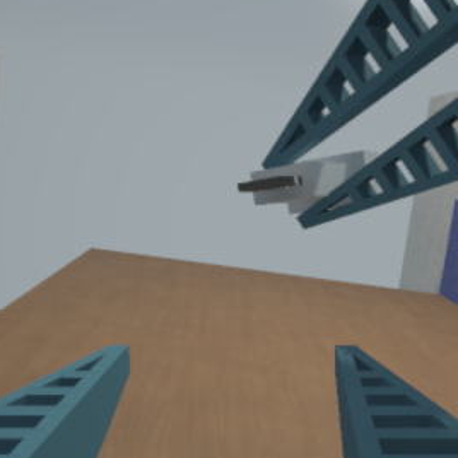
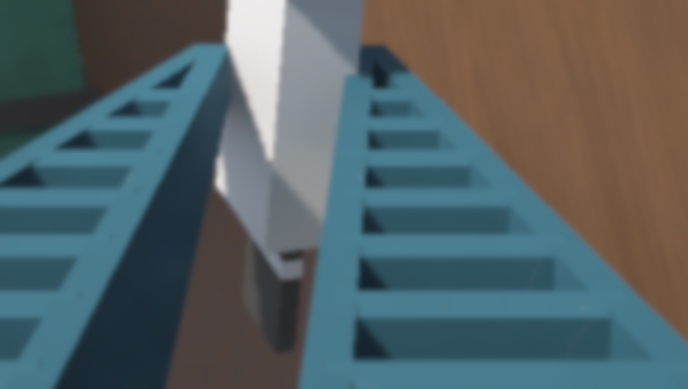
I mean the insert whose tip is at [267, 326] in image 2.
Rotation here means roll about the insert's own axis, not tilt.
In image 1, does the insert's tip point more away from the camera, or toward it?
toward

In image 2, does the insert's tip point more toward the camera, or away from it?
away

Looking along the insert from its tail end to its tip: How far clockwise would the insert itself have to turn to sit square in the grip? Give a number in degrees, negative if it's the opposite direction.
+25
